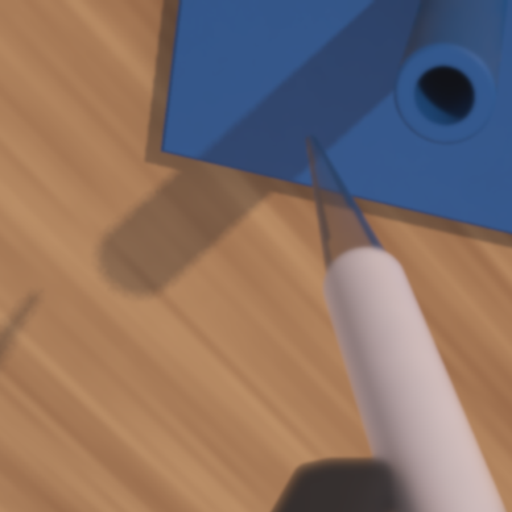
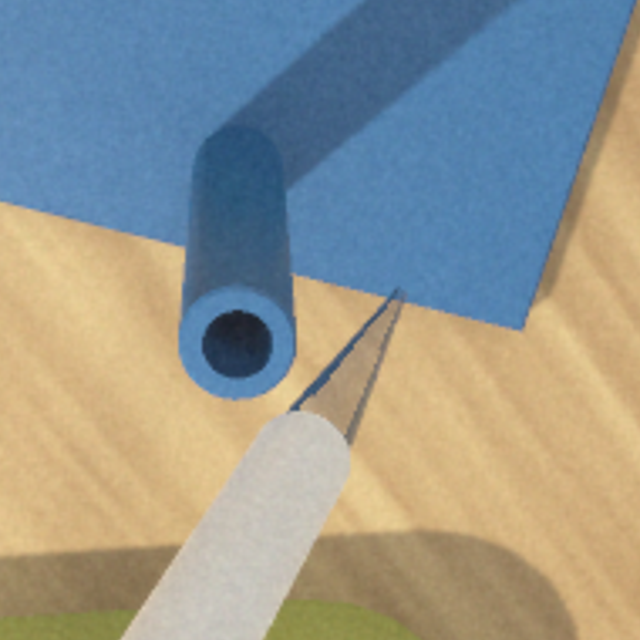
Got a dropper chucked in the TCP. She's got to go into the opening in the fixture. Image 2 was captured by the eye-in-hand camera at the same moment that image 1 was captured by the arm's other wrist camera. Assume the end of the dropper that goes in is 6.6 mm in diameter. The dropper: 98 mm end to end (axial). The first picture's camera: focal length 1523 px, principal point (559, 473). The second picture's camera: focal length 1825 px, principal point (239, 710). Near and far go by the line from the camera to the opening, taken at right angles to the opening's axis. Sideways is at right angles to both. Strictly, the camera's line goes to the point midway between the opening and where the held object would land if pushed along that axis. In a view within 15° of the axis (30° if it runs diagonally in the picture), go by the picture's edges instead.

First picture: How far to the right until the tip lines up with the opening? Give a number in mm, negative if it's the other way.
12.8
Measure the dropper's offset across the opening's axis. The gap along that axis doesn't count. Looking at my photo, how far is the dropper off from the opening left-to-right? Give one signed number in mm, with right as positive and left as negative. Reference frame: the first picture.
-12.8 mm
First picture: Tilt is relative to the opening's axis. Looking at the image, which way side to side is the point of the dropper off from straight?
Left
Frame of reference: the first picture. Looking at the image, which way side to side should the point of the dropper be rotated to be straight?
Right
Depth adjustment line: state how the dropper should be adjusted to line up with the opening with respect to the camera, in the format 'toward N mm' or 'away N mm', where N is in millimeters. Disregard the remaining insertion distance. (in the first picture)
toward 10.4 mm
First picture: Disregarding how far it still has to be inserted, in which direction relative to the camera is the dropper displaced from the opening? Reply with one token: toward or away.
away
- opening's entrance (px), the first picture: (444, 95)
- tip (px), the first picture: (311, 140)
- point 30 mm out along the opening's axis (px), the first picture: (424, 187)
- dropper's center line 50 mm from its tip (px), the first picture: (377, 320)
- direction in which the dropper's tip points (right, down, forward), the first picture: [-0.25, -0.50, 0.83]
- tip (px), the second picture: (400, 294)
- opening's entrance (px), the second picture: (237, 344)
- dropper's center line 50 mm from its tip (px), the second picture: (278, 497)
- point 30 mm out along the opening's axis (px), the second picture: (237, 466)
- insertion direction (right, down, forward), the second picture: [0.00, -0.51, 0.86]
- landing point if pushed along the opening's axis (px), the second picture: (399, 293)
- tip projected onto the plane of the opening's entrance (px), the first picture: (311, 139)
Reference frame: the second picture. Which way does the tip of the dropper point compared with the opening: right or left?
Right
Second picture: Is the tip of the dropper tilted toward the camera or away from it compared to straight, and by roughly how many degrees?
Away from the camera, 2.5°
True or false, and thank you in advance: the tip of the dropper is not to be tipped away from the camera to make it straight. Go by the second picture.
True
